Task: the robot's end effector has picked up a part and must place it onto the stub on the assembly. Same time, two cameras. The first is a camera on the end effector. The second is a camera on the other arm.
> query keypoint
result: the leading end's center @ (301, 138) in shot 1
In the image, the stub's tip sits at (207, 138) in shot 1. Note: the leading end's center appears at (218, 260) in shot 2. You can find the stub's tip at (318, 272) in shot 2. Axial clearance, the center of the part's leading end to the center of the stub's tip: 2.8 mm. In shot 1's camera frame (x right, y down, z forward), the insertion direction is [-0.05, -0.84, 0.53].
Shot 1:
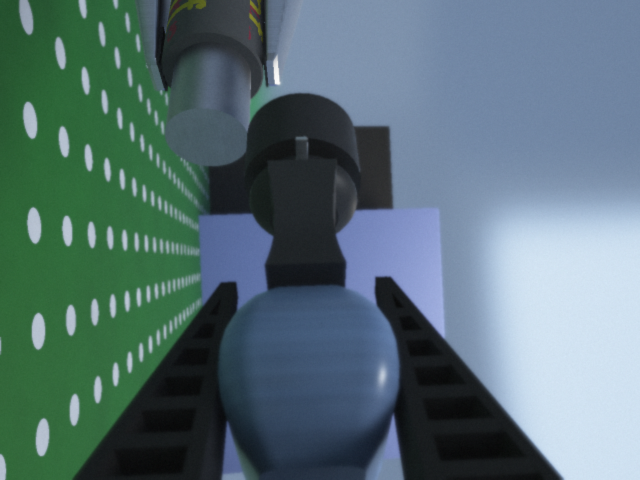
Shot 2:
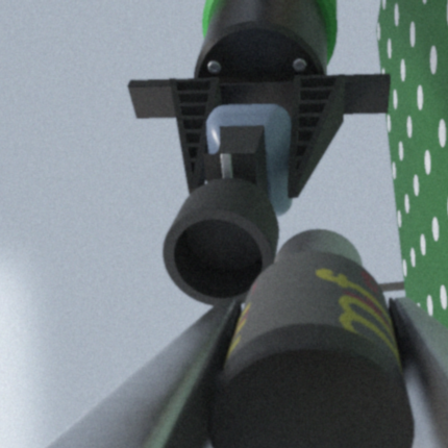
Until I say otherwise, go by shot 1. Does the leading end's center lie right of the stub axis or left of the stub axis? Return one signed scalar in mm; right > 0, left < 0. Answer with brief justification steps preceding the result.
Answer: Leading end at (301, 138), stub at (207, 138)
Gap along the axis ≈ 2.8 mm
Pushed straight on, it lands at (301, 130)
Its miss has a component of 93.5 px right
Scale that way ≈ 3.66 px/mm
Offset = 93.5 / 3.66 = 25.5 mm
Answer: 25.5
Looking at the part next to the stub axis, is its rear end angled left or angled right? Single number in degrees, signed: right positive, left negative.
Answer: -1
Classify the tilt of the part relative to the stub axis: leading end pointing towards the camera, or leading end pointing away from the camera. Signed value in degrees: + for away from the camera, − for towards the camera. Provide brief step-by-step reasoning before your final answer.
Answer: Leading end at (301, 138)
50 mm back along its center line: (306, 284)
If it were straight, that would be at (306, 302)
The difference has a component of 15.5 px towards the camera
At about 2.19 px/mm, that's 15.5 / 2.19 = 7.1 mm
Its rear end leans asin(7.1 / 50) = 8° that way, so its leading end points away from the camera
Answer: 8
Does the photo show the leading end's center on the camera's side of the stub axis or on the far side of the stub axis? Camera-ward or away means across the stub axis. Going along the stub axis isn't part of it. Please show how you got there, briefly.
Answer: Shot 1: leading end at (301, 138), stub at (207, 138)
Shot 2: leading end at (218, 260), stub at (318, 272)
Let g be the gap along the axis, d the offset away from shot 1's camera, and s the offset to the right in shot 1
s ≈ 25.5 mm
In shot 1 it looks -3.3 mm out along the axis: 0.73 g + 0.68 d - 0.07 s = -3.3
In shot 2 it looks 1.9 mm out along the axis: 0.36 g - 0.92 d - 0.15 s = 1.9
Solving: g = 2.7 mm, d = -5.2 mm
Answer: Camera's side
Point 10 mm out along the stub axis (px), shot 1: (205, 166)
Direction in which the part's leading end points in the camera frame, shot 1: [-0.05, -0.76, 0.65]
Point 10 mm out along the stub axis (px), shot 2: (318, 258)
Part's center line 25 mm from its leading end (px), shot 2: (232, 220)
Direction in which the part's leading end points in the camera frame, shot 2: [-0.06, 0.56, -0.83]
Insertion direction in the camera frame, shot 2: [-0.07, 0.44, -0.90]
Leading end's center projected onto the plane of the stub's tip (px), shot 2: (216, 264)
